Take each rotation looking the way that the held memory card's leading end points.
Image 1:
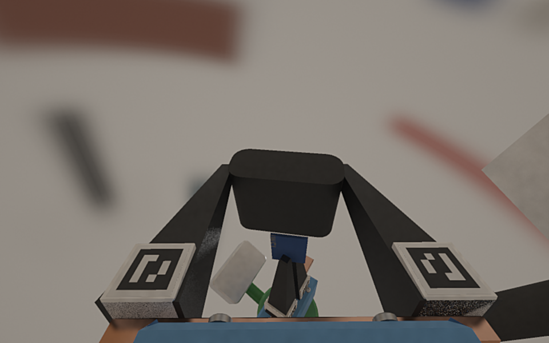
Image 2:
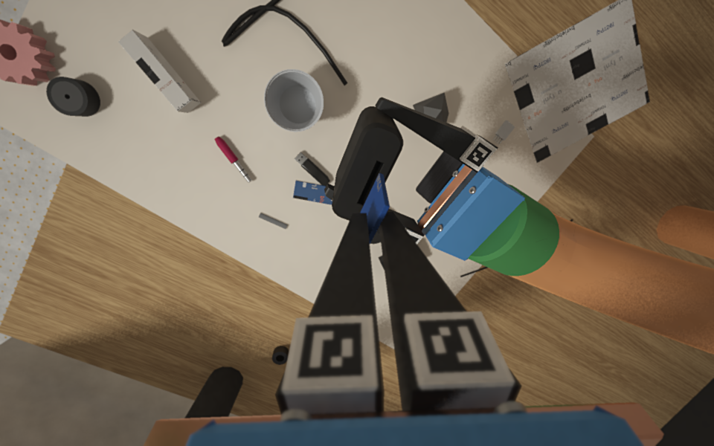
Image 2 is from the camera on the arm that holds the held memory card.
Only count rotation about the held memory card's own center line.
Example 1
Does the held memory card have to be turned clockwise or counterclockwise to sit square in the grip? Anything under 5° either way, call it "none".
Counterclockwise
